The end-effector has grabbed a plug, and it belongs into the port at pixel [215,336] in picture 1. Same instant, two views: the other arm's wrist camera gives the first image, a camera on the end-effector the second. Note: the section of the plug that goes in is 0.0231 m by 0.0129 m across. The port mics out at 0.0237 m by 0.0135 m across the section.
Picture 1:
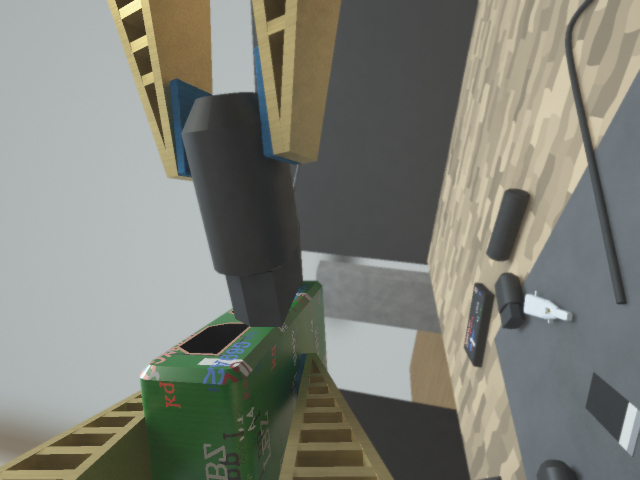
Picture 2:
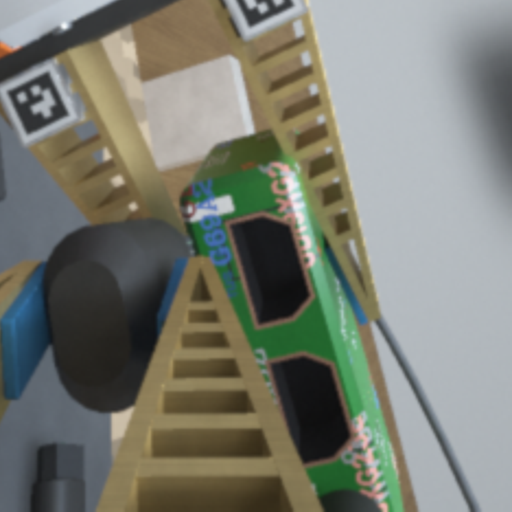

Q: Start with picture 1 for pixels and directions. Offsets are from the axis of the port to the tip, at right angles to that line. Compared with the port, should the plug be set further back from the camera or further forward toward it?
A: Further back
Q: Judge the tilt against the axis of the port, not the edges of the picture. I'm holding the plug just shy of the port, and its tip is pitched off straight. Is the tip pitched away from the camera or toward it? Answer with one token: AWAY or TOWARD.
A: AWAY
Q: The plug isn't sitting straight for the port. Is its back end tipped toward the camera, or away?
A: Toward
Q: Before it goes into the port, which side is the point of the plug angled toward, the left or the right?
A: It's angled toward the right.
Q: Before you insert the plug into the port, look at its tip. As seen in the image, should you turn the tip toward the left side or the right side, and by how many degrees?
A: The left side, 7.1 degrees
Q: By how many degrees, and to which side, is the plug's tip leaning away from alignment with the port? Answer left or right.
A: 7.1 degrees, right
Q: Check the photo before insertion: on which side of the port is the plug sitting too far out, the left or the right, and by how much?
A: The right, 15.4 mm
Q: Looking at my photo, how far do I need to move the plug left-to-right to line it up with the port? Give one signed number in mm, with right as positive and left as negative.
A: -15.4 mm
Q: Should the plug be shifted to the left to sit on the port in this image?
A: Yes
